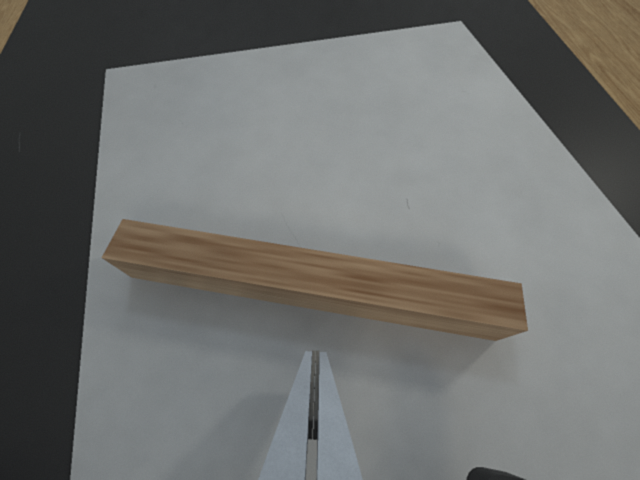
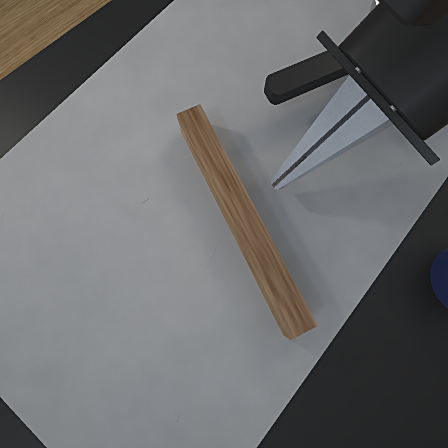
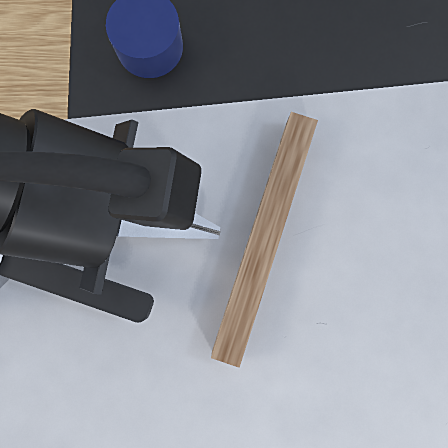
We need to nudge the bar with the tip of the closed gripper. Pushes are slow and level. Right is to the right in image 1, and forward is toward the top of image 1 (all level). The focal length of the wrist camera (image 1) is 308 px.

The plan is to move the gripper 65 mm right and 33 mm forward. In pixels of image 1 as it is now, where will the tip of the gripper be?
[437, 292]

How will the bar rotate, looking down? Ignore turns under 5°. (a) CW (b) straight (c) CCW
c

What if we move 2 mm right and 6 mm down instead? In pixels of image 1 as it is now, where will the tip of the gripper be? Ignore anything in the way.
[319, 360]

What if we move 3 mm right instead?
[322, 359]
